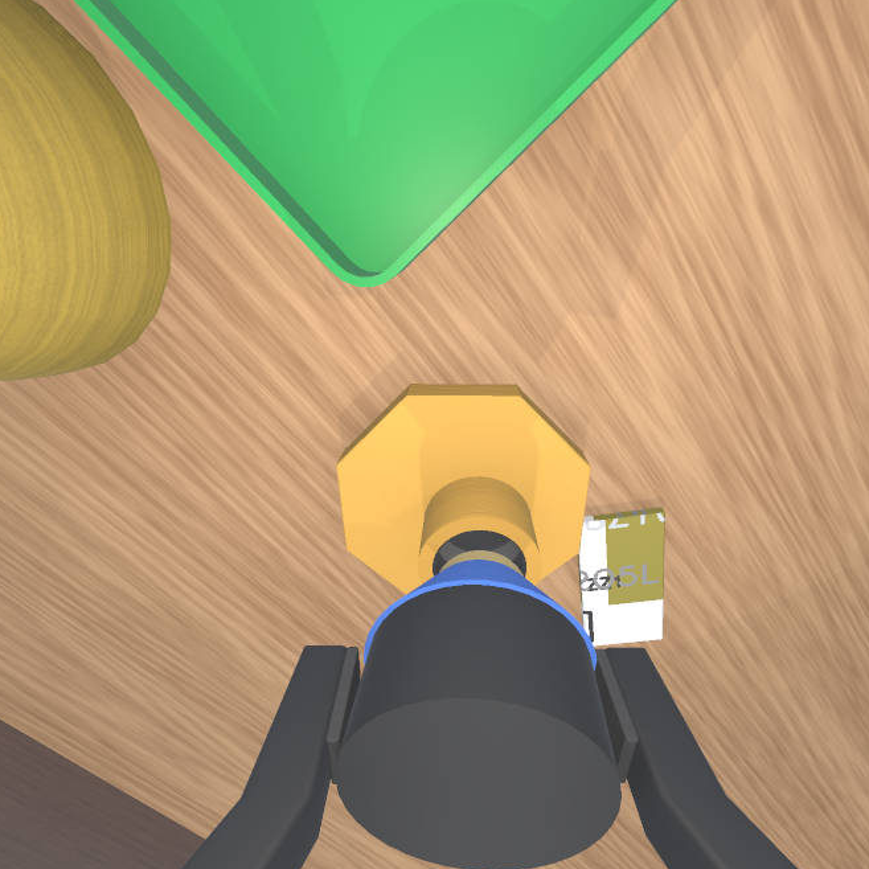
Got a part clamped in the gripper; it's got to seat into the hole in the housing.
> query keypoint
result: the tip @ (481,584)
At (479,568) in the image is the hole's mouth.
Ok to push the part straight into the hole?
Not yet. Swing the part's rear end 3.1° right, pivoting on its tip. Then push it straight in.
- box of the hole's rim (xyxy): [434, 532, 524, 602]
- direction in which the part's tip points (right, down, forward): [0.07, -0.39, 0.92]
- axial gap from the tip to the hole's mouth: 5.9 mm
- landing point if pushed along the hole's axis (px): (480,570)
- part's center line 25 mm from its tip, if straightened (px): (484,663)
